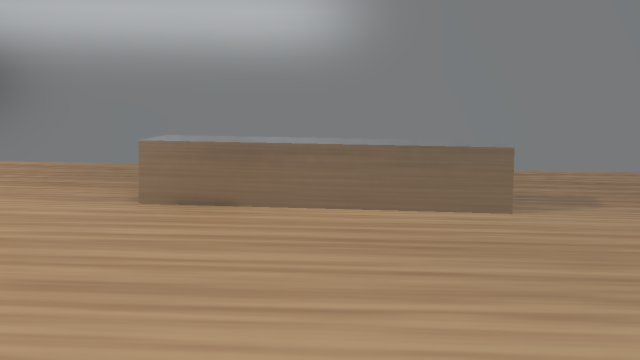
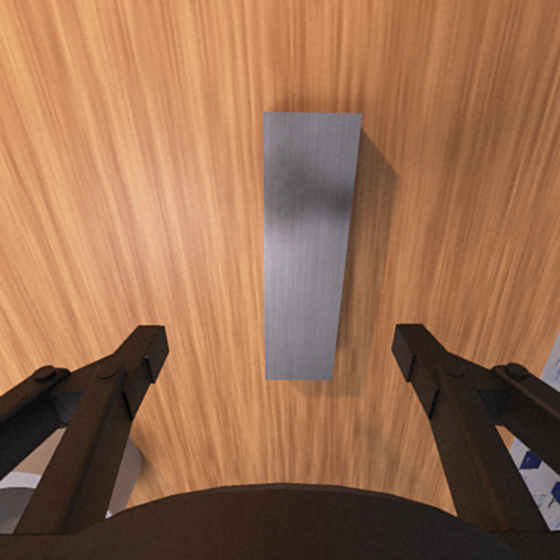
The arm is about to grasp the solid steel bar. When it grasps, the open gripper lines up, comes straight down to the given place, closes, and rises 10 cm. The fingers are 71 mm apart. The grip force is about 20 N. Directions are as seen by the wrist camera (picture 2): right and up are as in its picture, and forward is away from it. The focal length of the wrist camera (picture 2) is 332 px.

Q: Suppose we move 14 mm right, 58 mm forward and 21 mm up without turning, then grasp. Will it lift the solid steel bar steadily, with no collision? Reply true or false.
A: false

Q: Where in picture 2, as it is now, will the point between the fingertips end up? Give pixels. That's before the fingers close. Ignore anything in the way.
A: (307, 273)

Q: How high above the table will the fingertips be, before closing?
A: 31 mm

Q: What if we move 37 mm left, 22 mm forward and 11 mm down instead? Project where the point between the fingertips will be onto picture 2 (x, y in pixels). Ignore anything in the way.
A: (184, 355)

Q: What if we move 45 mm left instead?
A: (136, 337)

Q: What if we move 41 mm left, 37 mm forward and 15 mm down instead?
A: (185, 356)

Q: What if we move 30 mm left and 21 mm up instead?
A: (186, 270)

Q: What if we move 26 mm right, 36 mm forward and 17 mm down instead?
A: (342, 363)

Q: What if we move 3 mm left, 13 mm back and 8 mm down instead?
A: (268, 374)

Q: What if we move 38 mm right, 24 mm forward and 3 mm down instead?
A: (378, 335)
